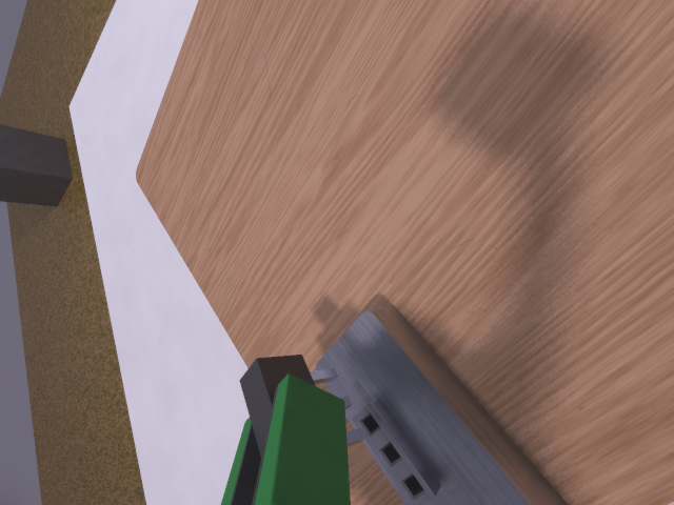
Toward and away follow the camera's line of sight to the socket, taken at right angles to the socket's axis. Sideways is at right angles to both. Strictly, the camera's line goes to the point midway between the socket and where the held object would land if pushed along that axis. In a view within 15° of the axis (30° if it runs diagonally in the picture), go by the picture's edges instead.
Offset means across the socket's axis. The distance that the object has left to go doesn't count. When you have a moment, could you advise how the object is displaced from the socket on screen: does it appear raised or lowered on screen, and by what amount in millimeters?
Raised, 23.0 mm

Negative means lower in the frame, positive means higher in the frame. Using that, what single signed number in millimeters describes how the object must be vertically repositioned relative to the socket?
-23.0 mm

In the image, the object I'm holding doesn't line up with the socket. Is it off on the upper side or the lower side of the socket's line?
upper

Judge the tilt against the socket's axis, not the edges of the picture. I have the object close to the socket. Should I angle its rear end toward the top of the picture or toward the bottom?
Bottom

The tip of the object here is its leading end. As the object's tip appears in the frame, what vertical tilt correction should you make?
Tip tilted up
